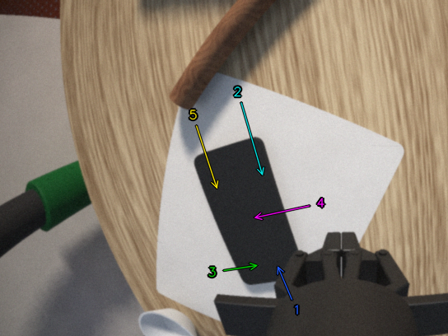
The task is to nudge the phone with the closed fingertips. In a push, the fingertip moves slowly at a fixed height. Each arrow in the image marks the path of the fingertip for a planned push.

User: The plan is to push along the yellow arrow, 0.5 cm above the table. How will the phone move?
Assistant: It slides, and turns counterclockwise by about 5° (seen from above).
